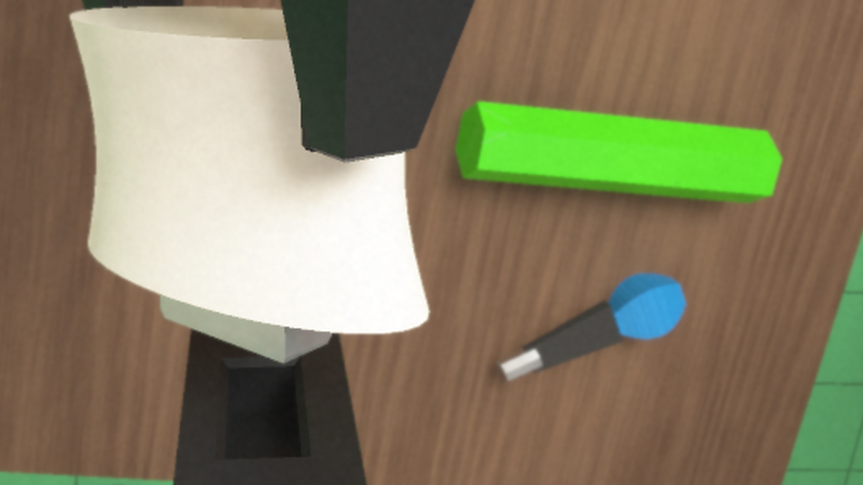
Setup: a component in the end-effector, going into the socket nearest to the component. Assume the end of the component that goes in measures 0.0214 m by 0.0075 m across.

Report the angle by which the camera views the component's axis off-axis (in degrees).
68
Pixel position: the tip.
[243, 330]
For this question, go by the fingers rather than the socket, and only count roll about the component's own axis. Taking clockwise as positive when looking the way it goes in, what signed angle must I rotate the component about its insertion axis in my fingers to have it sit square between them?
18°
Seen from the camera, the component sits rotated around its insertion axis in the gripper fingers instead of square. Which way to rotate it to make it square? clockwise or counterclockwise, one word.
clockwise
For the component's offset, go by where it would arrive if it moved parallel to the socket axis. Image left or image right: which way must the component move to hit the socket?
Image right
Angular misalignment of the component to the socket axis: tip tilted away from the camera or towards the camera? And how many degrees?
3° towards
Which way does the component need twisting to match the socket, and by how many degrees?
Clockwise, 44°
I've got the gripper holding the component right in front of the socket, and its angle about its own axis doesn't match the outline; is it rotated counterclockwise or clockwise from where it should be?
It's rotated 44° counterclockwise from where it should be.
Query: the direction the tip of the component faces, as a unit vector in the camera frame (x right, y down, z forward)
[0.04, 0.97, 0.25]
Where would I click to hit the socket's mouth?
[261, 402]
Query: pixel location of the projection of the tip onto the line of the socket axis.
[259, 331]
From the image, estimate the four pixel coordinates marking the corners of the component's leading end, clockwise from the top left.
[165, 318], [208, 302], [327, 343], [283, 363]
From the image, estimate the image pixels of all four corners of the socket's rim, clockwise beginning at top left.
[227, 361], [293, 359], [301, 452], [224, 454]
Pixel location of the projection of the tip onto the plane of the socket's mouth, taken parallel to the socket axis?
[246, 401]
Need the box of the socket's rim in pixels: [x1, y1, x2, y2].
[224, 359, 301, 454]
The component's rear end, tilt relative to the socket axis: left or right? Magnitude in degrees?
0°
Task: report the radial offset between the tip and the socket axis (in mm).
2.0
